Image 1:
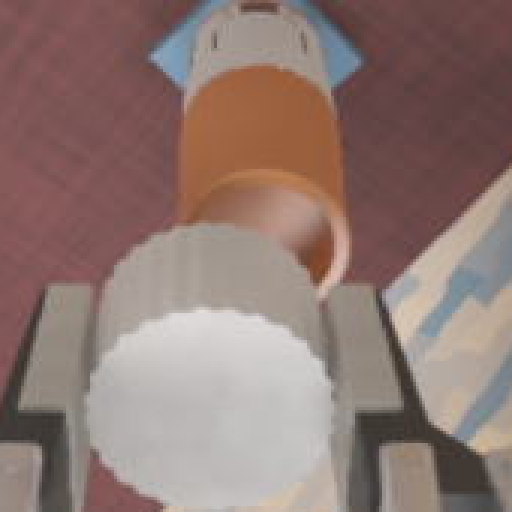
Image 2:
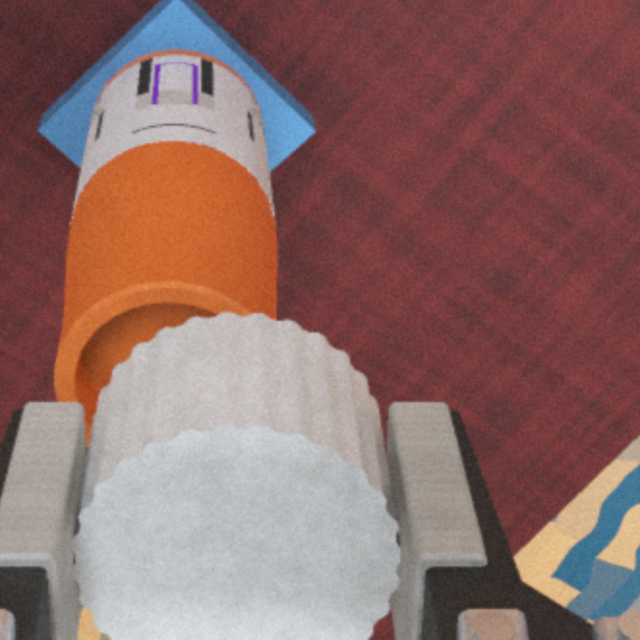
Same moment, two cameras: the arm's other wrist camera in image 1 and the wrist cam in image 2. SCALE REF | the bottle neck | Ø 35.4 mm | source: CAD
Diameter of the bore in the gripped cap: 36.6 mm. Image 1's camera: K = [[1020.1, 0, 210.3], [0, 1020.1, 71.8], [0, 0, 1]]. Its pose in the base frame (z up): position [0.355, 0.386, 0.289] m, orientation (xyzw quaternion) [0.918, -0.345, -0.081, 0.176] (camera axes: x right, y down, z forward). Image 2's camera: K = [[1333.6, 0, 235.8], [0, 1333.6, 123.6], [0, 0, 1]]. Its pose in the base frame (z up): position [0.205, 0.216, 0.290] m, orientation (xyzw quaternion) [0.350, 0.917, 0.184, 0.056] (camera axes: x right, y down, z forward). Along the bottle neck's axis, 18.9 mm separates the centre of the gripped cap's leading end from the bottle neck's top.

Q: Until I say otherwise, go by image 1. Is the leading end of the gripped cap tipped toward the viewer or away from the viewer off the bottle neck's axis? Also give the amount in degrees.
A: 0°
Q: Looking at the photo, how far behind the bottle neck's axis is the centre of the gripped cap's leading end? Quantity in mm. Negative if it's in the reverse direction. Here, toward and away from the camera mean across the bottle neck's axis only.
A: 3
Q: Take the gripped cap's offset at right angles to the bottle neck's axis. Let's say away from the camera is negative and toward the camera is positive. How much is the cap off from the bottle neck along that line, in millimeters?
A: -3 mm
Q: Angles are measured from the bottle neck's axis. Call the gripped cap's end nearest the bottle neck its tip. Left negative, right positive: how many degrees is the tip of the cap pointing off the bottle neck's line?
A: -2°
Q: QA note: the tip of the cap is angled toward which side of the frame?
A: Left
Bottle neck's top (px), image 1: (263,248)
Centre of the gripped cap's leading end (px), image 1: (210,317)
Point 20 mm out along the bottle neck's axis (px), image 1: (265,307)
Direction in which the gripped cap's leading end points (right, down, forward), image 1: [0.00, -0.38, 0.93]
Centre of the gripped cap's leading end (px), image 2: (236,438)
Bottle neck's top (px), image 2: (167,384)
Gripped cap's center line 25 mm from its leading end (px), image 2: (236,558)
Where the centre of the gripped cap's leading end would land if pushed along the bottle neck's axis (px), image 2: (233,365)
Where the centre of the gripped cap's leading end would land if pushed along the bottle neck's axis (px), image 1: (212,261)
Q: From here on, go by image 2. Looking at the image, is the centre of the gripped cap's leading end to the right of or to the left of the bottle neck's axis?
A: Right
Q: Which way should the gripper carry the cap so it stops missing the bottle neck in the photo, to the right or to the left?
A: It should carry it to the left.
